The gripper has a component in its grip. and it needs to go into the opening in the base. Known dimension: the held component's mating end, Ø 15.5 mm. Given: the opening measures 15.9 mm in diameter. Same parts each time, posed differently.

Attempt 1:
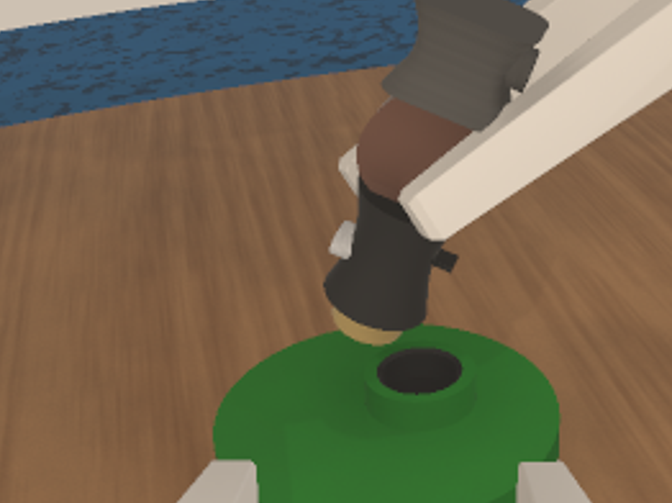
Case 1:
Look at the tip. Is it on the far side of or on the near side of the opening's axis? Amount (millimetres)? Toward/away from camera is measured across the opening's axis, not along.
12.4 mm to the far side
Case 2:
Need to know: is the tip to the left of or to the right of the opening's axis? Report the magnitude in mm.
10.2 mm left
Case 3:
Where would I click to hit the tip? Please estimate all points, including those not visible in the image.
(366, 321)
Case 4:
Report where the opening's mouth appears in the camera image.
(419, 370)
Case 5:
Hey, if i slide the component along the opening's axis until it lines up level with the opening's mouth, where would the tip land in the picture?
(368, 342)
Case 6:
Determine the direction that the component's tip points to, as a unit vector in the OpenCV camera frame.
[-0.30, 0.73, 0.61]

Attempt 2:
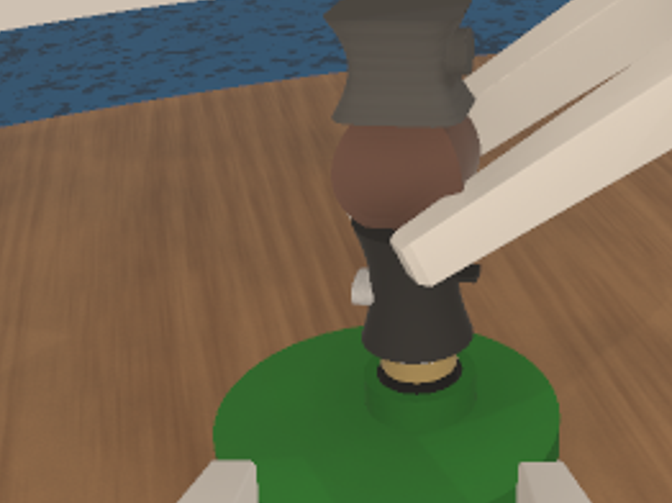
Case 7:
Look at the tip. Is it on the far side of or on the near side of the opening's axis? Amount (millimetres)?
0.0 mm
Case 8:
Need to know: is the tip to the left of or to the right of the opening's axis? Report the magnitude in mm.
0.0 mm
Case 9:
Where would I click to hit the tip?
(419, 362)
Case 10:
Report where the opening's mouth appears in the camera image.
(419, 370)
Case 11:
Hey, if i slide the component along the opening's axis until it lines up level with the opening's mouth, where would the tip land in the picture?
(419, 370)
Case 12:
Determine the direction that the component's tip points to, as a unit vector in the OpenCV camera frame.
[0.05, 0.83, 0.55]

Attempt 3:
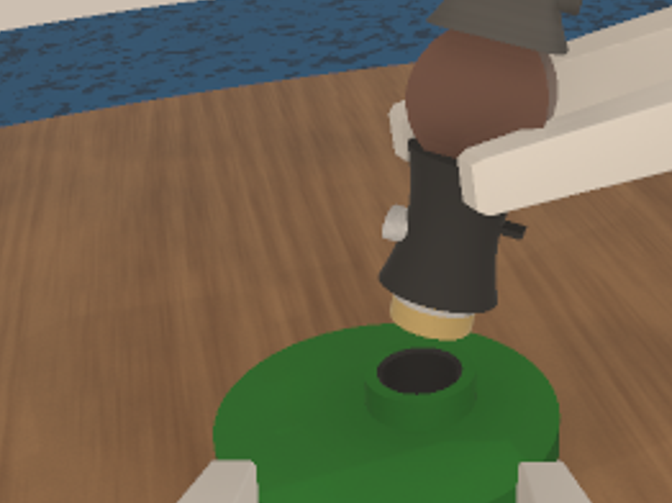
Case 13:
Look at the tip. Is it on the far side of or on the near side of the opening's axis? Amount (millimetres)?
12.1 mm to the near side
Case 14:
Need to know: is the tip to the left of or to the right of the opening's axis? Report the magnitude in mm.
2.5 mm right
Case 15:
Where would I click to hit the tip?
(429, 322)
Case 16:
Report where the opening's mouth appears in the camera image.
(419, 370)
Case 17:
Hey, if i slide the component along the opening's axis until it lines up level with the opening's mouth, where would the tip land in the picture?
(433, 403)
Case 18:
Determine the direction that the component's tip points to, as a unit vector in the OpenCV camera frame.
[-0.21, 0.89, 0.41]

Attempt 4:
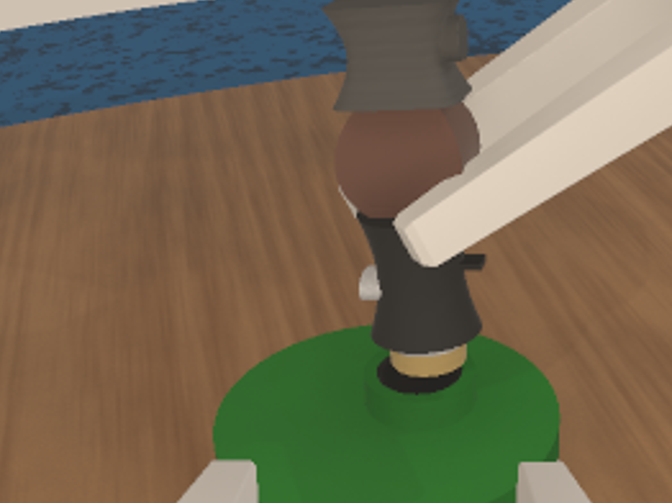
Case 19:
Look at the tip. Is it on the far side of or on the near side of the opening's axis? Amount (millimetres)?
1.0 mm to the far side
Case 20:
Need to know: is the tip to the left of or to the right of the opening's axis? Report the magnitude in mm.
2.1 mm right
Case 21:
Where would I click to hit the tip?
(429, 359)
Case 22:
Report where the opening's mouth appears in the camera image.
(419, 370)
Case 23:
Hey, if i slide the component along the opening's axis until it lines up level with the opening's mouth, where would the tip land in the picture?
(429, 366)
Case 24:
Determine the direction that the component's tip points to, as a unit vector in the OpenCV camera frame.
[0.09, 0.88, 0.46]

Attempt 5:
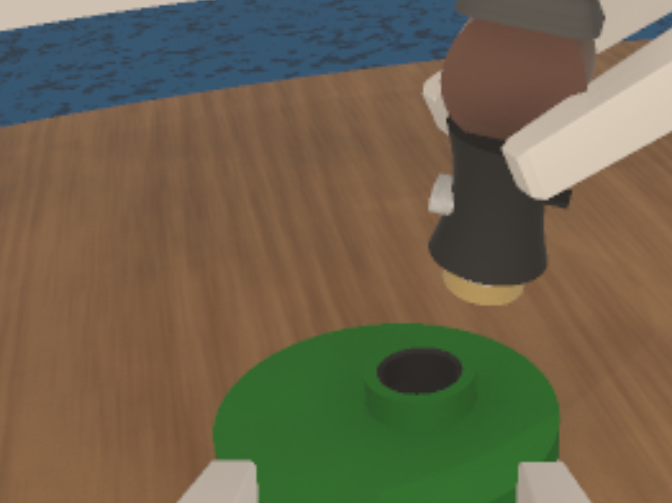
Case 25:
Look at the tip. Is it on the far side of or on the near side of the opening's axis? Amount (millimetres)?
5.0 mm to the near side
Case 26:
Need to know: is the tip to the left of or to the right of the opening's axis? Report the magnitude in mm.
13.0 mm right
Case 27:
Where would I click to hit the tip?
(482, 283)
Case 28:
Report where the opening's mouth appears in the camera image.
(419, 370)
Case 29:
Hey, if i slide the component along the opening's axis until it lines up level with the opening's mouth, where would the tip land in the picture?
(484, 381)
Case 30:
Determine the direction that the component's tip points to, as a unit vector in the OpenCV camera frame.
[-0.12, 0.78, 0.61]

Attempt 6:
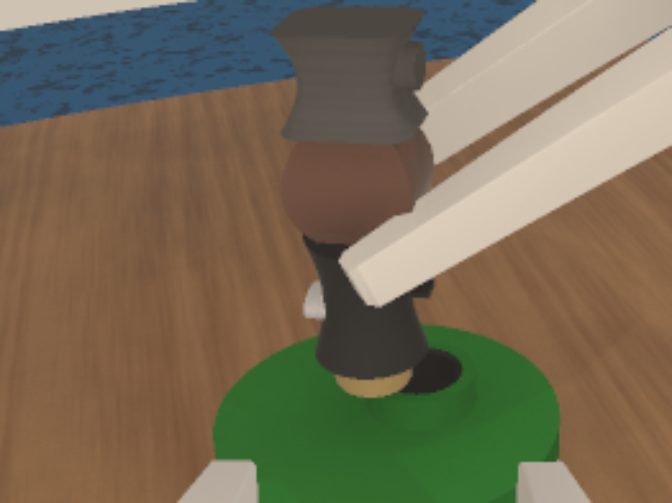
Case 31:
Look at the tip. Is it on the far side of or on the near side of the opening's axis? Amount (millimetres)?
2.4 mm to the near side
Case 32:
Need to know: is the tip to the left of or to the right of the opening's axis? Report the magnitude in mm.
9.3 mm left
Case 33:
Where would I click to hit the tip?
(373, 376)
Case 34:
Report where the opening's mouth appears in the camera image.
(419, 370)
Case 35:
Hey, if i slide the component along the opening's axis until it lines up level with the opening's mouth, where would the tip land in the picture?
(374, 380)
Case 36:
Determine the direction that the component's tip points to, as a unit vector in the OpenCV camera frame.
[0.04, 0.82, 0.57]

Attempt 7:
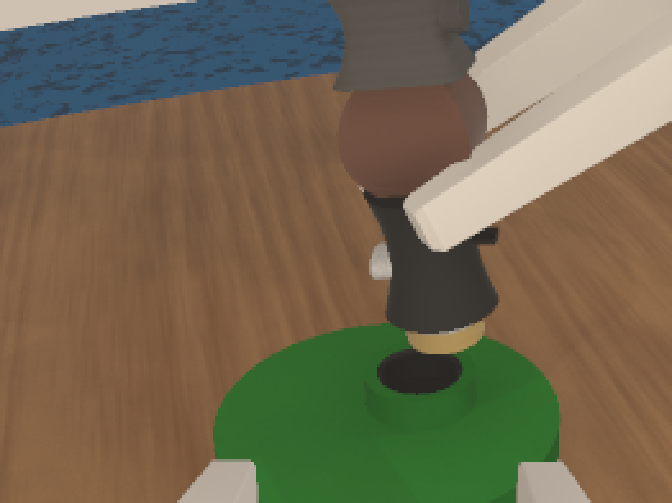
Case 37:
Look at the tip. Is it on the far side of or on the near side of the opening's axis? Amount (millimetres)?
0.5 mm to the near side
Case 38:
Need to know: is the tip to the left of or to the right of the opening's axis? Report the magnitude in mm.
5.8 mm right
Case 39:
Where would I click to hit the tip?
(446, 335)
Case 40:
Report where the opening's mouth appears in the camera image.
(419, 370)
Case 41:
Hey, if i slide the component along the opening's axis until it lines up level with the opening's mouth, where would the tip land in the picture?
(447, 370)
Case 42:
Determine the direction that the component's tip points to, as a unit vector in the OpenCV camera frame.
[0.15, 0.84, 0.52]

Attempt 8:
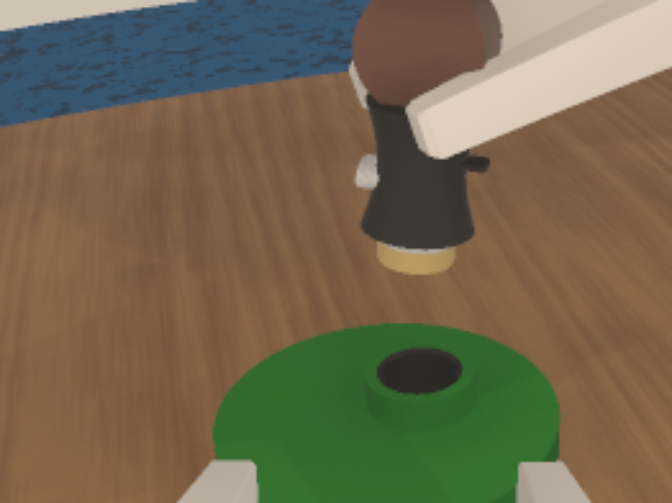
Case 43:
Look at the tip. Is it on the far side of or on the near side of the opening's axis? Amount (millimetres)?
6.1 mm to the far side
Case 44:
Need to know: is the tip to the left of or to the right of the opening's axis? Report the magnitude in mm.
0.5 mm right
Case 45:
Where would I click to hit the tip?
(415, 258)
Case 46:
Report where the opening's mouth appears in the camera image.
(419, 370)
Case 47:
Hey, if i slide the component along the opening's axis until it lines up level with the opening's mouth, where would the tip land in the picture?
(421, 353)
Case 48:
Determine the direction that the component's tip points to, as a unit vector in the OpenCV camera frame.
[-0.06, 0.86, 0.51]
